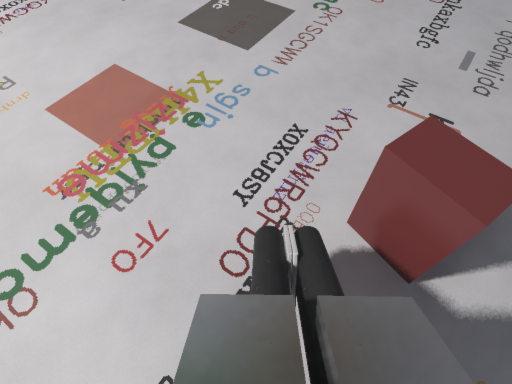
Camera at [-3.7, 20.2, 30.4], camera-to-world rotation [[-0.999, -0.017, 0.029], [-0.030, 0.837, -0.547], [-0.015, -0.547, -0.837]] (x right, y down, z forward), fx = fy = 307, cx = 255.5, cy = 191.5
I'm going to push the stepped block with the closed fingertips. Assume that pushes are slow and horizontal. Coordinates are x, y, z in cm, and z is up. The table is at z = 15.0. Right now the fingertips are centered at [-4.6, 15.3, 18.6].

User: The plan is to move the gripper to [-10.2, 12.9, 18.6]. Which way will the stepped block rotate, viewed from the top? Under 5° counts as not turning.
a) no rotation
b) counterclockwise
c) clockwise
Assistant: a

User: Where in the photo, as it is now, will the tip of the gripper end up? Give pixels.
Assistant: [410, 202]

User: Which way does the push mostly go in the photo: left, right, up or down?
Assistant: right

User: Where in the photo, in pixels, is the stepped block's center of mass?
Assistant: [424, 204]

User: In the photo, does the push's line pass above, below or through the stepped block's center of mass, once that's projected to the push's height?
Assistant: Through it

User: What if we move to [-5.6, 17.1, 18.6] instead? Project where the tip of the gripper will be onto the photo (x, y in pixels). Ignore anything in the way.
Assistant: [314, 296]

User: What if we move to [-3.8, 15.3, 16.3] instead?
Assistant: [265, 268]

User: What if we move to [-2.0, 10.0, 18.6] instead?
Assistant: [232, 150]

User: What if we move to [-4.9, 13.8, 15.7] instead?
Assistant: [287, 244]
